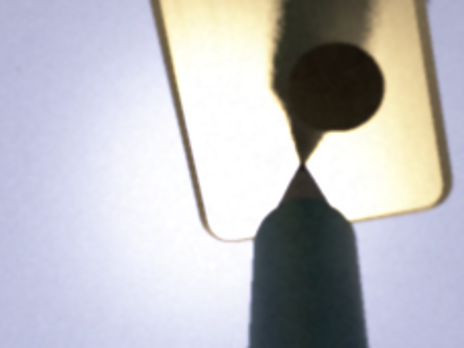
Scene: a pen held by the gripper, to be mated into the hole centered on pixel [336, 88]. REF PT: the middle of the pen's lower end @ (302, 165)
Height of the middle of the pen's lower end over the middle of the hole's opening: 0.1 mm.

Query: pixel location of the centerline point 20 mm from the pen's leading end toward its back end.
(304, 245)
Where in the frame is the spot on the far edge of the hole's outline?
(339, 133)
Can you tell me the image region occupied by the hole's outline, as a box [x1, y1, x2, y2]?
[287, 41, 385, 133]
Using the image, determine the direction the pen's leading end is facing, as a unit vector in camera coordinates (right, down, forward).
[-0.02, -0.33, 0.95]
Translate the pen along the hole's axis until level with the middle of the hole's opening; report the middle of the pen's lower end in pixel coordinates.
(302, 165)
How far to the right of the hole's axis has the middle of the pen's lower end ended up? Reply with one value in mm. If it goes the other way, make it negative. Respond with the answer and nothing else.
-4.6
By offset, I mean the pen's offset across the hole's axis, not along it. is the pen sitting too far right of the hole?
no
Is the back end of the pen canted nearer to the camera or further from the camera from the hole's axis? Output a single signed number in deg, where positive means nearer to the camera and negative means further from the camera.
0
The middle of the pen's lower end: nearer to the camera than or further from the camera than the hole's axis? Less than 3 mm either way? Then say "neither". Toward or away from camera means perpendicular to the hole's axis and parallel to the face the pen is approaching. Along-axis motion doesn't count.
Further
